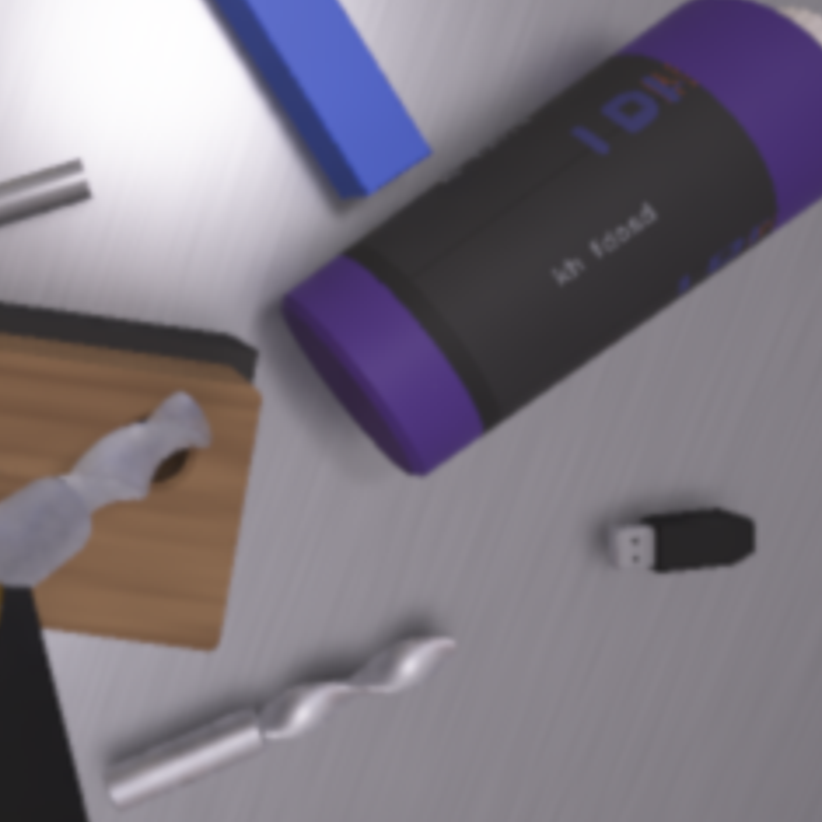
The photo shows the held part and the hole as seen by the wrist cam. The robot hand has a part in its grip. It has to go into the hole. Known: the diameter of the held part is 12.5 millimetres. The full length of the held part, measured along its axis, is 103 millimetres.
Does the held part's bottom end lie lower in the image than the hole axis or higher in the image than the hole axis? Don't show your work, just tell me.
higher
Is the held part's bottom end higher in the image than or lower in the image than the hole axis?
higher
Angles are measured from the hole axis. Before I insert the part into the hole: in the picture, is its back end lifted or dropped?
Dropped
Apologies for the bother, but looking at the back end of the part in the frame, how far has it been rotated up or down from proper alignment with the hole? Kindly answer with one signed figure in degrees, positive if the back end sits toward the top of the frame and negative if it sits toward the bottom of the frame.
-6°
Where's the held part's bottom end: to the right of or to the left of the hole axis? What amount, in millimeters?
7 mm right
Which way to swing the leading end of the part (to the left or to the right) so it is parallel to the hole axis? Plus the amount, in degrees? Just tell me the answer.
28° left
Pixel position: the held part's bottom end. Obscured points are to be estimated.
[192, 419]
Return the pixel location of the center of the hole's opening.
[155, 451]
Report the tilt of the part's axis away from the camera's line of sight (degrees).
26
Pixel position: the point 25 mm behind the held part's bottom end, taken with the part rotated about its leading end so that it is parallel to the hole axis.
[210, 445]
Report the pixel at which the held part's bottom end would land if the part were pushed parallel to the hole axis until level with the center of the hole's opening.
[189, 416]
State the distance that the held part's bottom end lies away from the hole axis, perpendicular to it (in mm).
10
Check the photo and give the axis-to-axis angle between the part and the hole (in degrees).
29
